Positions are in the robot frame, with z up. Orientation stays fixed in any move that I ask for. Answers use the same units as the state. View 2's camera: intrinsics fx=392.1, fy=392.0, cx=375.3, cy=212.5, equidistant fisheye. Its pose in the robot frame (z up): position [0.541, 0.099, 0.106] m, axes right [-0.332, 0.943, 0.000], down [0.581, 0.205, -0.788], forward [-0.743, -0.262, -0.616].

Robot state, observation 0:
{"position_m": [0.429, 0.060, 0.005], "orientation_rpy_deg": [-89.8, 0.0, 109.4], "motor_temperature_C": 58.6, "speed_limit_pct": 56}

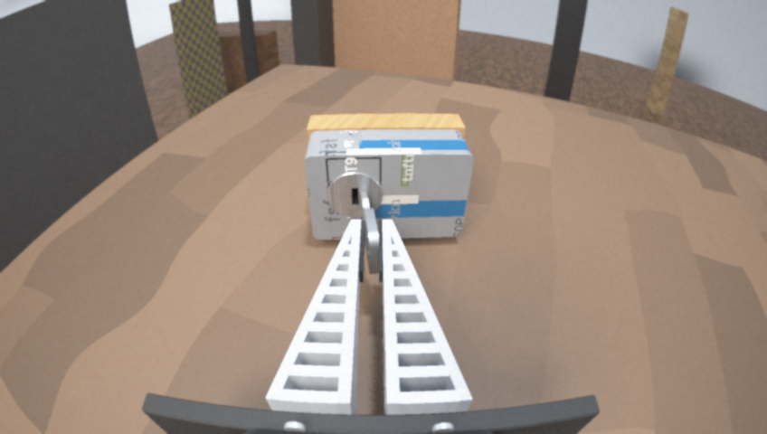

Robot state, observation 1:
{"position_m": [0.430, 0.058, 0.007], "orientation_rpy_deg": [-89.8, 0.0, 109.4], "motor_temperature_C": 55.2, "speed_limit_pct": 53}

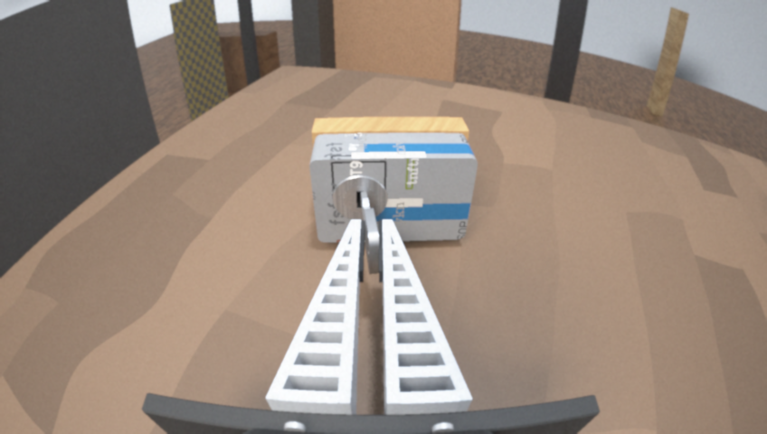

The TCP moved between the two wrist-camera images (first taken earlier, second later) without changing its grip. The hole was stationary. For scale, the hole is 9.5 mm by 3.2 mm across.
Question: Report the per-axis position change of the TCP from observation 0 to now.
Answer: [0.001, -0.002, 0.002]
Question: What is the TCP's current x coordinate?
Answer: 0.430 m
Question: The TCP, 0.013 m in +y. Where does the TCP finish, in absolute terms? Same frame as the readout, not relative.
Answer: [0.430, 0.071, 0.007]
